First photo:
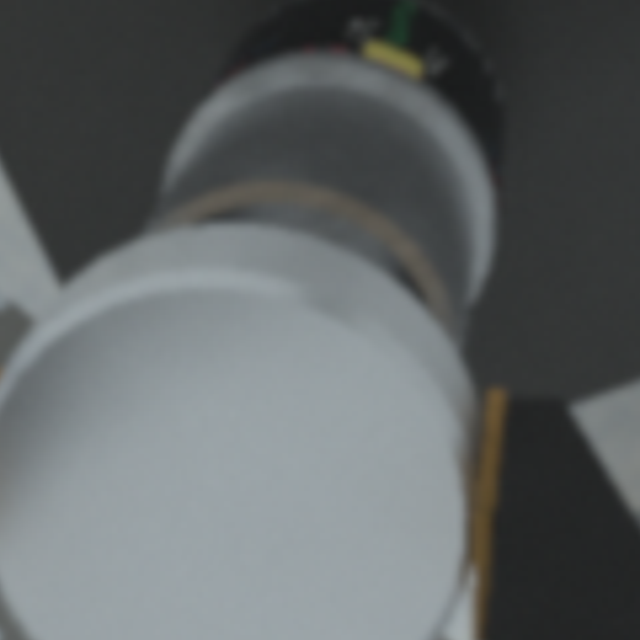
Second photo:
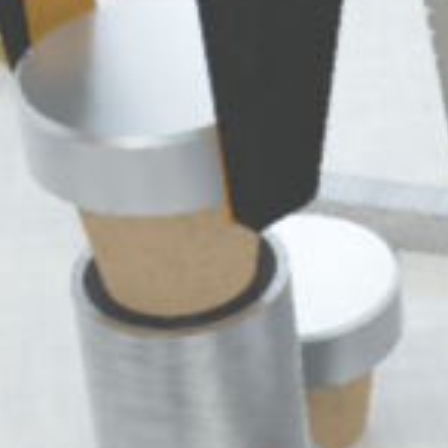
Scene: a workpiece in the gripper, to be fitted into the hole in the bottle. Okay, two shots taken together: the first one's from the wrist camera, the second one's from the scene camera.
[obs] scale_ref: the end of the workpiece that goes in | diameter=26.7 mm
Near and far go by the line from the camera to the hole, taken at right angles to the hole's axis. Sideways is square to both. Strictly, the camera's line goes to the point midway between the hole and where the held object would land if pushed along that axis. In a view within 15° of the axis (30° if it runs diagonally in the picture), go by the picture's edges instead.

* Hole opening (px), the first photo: (281, 353)
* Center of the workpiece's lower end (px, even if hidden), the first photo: (279, 351)
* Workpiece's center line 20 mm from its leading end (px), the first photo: (247, 442)
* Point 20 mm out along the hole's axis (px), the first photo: (250, 443)
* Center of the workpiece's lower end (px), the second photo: (179, 270)
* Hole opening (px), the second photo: (180, 270)
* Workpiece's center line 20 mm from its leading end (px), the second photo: (164, 151)
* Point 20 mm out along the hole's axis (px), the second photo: (164, 151)
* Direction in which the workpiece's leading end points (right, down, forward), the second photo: [0.04, 0.81, 0.59]
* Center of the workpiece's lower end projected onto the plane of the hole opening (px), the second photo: (180, 272)
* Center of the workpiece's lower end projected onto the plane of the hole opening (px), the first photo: (279, 351)

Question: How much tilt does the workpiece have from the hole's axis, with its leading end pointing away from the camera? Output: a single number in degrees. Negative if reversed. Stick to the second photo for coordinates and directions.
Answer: 0
